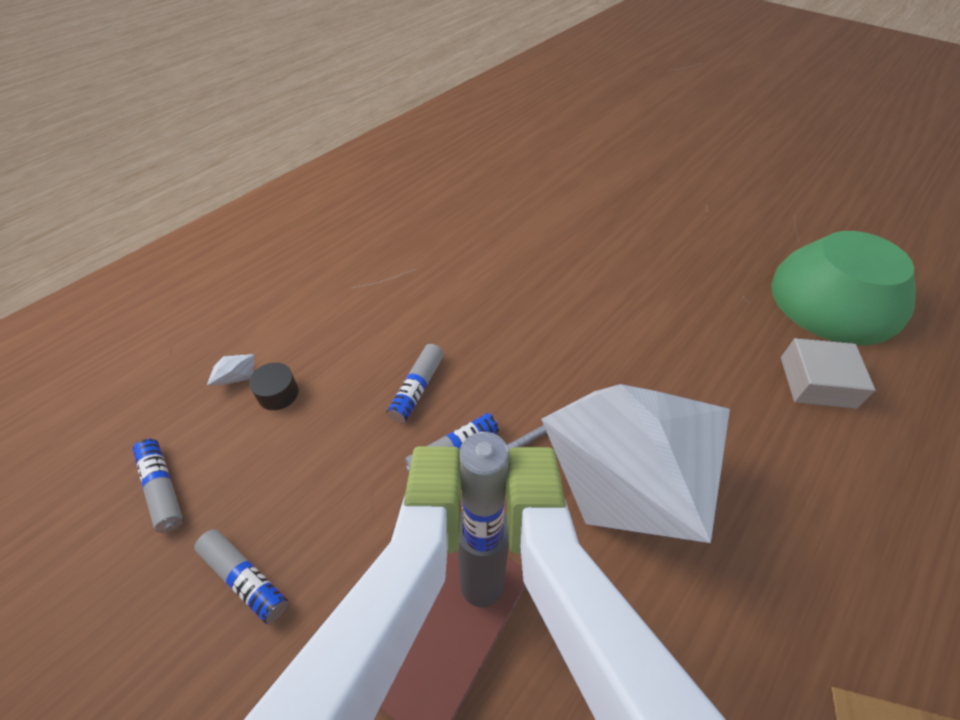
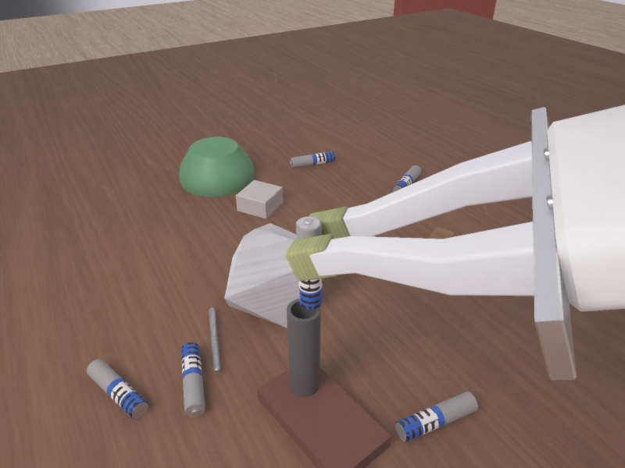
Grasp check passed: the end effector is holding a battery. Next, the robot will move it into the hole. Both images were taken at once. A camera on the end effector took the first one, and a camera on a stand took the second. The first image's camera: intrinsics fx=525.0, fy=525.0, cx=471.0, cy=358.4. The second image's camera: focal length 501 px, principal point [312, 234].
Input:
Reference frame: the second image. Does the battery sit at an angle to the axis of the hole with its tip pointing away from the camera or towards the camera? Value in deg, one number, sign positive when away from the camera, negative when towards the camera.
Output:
0

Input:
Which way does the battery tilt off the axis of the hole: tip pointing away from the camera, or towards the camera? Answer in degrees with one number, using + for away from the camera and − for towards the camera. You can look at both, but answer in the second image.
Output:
0

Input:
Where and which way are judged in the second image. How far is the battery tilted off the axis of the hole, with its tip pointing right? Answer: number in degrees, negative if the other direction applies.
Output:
+1

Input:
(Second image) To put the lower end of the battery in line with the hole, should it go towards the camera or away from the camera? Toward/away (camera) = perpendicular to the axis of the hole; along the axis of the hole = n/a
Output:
Away

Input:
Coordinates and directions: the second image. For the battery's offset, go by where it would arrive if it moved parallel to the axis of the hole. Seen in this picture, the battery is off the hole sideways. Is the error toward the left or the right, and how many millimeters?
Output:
Toward the right, 4 mm

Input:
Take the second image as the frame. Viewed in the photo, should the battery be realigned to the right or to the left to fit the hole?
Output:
Left

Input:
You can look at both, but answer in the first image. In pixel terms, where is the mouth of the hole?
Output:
[483, 528]

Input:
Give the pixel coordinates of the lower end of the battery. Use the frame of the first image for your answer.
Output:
[482, 533]

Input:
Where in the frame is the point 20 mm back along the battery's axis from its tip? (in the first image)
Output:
[483, 501]

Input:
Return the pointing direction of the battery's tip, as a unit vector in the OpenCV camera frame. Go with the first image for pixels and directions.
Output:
[0.01, 0.65, 0.76]

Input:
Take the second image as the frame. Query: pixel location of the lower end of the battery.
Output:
[311, 302]

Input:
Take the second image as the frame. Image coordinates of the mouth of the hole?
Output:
[303, 309]

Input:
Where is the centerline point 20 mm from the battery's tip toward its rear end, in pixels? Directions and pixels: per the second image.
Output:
[310, 268]

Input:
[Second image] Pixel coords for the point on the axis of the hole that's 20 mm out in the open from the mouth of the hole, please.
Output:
[303, 277]

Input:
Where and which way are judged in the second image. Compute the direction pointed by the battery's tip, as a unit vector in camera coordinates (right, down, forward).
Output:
[0.02, 0.82, 0.57]

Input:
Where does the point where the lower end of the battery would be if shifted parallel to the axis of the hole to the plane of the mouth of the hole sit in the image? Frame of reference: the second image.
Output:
[311, 311]

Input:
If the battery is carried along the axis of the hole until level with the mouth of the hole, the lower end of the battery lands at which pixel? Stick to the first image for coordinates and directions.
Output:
[482, 541]
